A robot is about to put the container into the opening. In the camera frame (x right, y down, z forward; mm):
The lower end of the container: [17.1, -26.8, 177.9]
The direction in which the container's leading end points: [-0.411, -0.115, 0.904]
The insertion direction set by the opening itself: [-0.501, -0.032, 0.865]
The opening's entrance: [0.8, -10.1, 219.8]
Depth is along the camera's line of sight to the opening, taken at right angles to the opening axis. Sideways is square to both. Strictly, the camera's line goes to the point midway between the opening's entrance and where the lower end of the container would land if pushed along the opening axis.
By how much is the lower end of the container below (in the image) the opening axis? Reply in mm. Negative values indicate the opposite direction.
-18.8

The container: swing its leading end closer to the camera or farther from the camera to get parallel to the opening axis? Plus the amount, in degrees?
6 deg closer

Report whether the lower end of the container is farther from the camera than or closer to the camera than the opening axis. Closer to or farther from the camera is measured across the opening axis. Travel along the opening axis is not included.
closer

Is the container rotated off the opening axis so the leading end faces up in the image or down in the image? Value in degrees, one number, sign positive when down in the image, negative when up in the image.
-4
